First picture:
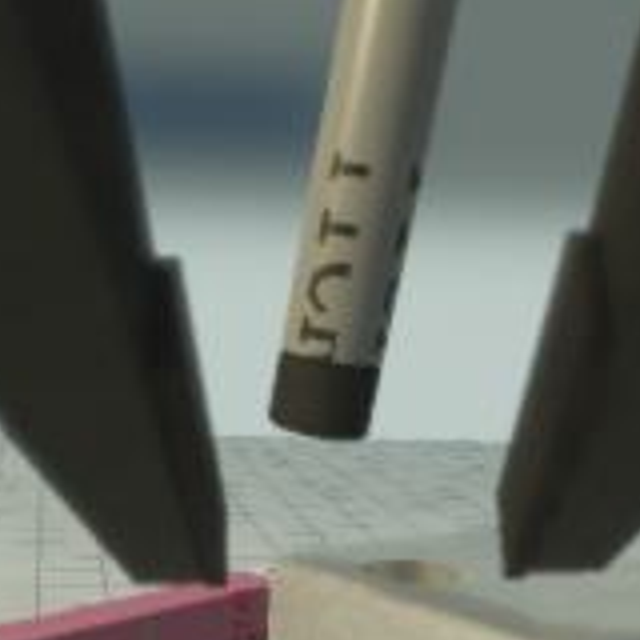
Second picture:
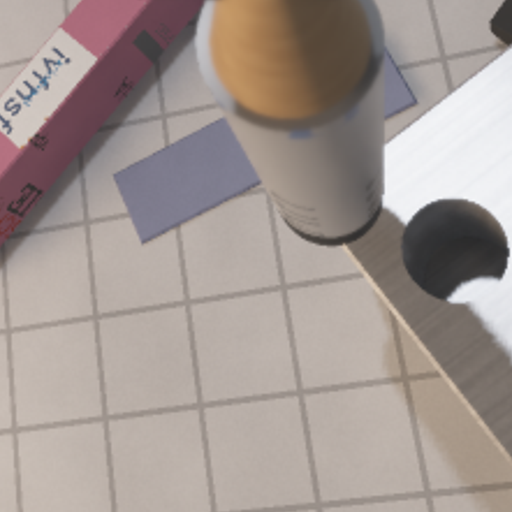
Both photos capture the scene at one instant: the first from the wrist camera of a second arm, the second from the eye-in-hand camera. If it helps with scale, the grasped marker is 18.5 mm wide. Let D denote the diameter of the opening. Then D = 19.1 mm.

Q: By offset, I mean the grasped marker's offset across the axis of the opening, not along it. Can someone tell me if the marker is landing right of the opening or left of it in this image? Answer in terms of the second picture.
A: It's landing left of it.
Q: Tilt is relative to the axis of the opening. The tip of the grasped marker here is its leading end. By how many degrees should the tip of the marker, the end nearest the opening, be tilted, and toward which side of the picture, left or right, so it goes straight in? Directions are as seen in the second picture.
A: 7° to the right
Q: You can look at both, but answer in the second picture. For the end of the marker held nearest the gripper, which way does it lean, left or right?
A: right
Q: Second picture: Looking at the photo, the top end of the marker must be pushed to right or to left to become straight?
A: left
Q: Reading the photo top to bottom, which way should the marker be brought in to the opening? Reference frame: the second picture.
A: Toward the bottom
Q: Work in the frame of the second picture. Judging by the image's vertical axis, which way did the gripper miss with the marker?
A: Up
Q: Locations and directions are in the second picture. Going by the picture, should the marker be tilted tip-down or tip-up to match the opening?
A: tip-down
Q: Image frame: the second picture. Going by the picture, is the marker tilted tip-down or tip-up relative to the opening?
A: tip-up
